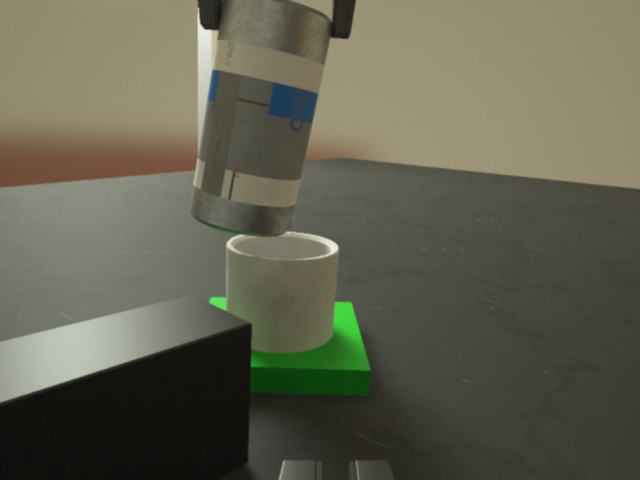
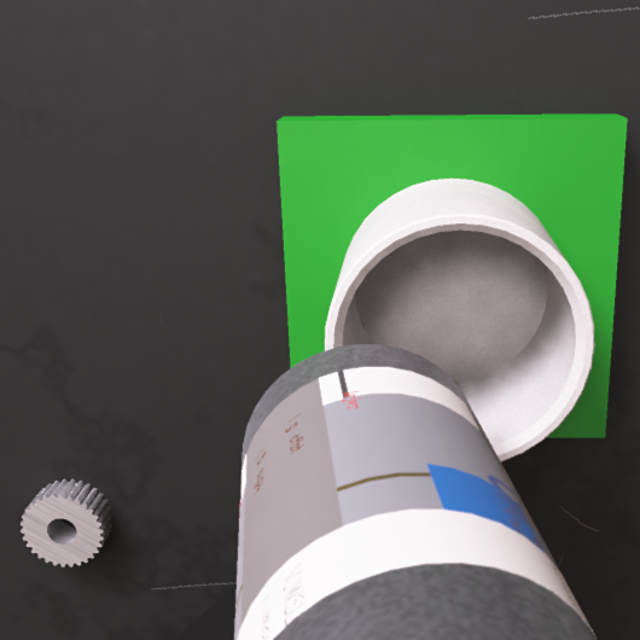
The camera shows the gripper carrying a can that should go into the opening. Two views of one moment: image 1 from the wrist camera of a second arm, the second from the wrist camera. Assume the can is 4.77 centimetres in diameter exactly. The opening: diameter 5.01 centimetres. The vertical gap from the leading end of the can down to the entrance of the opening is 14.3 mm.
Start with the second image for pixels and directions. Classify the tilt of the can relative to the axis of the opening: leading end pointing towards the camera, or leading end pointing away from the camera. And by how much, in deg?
towards, 1°
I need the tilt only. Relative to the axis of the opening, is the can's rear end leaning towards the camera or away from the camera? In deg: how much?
away, 1°
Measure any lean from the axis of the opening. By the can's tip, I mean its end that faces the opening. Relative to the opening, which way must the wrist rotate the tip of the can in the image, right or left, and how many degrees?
Right, 9 degrees
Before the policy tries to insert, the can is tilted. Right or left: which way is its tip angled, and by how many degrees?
Left, 9 degrees
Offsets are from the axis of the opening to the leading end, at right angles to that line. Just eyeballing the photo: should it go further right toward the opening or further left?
It should go further right.
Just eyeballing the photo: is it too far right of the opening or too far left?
It's too far left.
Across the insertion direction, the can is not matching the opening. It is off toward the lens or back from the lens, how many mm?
Back from the lens, 17.2 mm.
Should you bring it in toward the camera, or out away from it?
In toward the camera
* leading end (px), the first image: (240, 222)
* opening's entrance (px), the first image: (283, 244)
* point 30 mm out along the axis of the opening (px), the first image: (285, 186)
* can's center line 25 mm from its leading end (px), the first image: (249, 170)
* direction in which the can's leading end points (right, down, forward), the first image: [-0.21, 0.95, 0.23]
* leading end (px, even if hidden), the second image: (361, 450)
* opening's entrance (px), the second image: (459, 348)
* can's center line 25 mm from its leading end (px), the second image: (375, 513)
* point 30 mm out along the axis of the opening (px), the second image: (467, 403)
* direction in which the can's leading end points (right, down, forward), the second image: [-0.16, -0.34, 0.93]
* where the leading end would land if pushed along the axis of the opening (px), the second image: (364, 421)
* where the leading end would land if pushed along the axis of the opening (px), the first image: (239, 251)
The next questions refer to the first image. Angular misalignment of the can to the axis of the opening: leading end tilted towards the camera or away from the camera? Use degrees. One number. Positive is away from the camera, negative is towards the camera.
+1
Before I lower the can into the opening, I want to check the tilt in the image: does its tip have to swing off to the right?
Yes
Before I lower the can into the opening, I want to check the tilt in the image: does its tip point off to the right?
No
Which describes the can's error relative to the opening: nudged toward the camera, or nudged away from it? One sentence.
It's nudged toward the camera.
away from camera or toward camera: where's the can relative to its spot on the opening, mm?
toward camera, 15.8 mm
